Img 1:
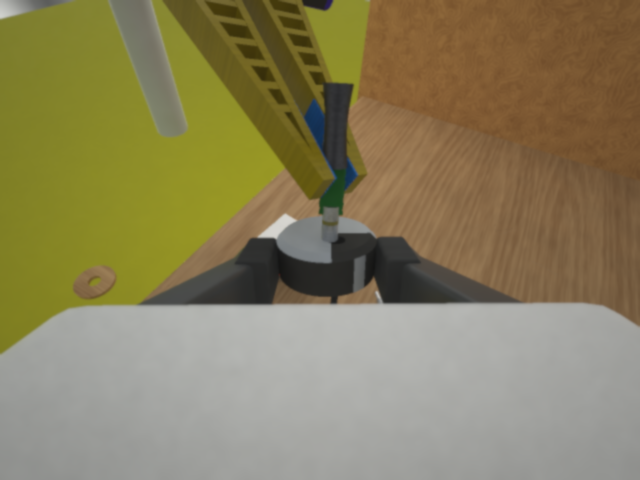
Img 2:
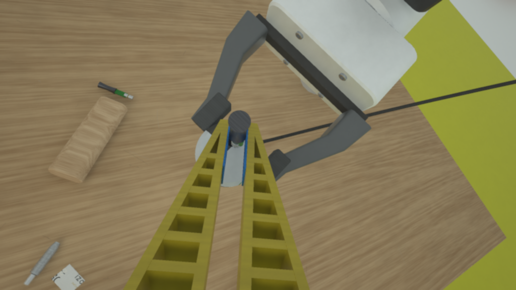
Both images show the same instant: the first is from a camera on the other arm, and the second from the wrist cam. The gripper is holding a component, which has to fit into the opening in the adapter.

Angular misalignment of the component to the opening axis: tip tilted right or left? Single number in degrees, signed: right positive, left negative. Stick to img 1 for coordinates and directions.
-3
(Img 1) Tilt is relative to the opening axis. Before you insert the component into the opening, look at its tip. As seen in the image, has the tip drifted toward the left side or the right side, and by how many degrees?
The left side, 3 degrees
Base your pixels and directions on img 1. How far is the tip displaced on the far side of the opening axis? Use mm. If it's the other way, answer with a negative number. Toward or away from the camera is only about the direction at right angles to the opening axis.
-0.7
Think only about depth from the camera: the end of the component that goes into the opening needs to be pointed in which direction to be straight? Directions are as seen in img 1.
Away from the camera
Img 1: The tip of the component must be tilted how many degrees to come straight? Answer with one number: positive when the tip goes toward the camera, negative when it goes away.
-2°
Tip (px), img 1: (329, 239)
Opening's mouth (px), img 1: (336, 239)
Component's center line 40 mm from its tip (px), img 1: (336, 118)
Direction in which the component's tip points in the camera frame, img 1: [-0.04, 0.91, 0.41]
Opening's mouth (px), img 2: (232, 141)
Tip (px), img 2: (236, 143)
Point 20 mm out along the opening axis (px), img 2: (235, 134)
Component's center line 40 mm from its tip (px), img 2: (238, 126)
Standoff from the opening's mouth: 0.6 mm
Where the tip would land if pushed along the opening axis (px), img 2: (236, 143)
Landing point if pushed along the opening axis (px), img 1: (329, 240)
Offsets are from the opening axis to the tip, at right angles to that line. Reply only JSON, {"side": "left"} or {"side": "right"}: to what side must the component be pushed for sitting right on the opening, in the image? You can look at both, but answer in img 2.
{"side": "left"}
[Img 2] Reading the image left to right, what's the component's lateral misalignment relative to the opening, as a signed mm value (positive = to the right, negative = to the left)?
+2.2 mm
